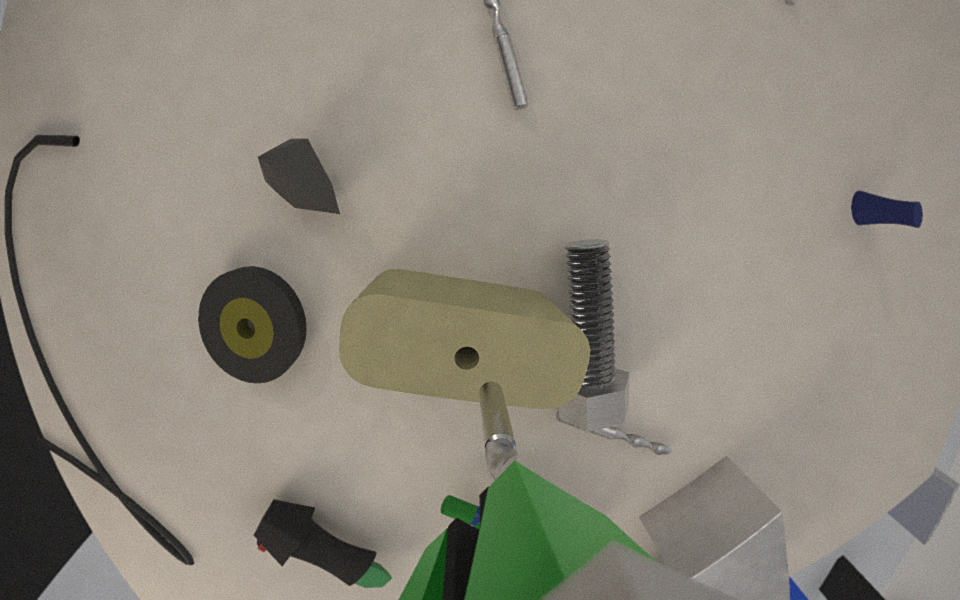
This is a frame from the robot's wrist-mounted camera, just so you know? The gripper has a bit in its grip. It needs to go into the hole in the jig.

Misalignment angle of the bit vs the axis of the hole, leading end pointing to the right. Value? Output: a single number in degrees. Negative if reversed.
1
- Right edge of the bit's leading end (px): (500, 390)
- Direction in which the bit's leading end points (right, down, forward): [-0.02, -0.16, 0.99]

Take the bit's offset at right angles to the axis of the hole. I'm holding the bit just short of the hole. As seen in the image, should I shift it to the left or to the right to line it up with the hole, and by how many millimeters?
To the left, 4.4 mm

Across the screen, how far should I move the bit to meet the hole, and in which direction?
4.4 mm to the left
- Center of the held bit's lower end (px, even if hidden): (490, 391)

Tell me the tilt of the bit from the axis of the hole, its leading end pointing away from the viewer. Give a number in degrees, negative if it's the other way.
4

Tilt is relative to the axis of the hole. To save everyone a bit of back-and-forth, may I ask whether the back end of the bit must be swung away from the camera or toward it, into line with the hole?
Away

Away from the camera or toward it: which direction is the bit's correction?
Toward the camera.

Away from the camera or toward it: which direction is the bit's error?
Away from the camera.
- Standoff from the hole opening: 11.1 mm
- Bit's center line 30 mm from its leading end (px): (501, 453)
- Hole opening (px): (466, 358)
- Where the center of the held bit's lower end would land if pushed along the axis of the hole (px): (486, 373)
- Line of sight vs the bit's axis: 23 degrees
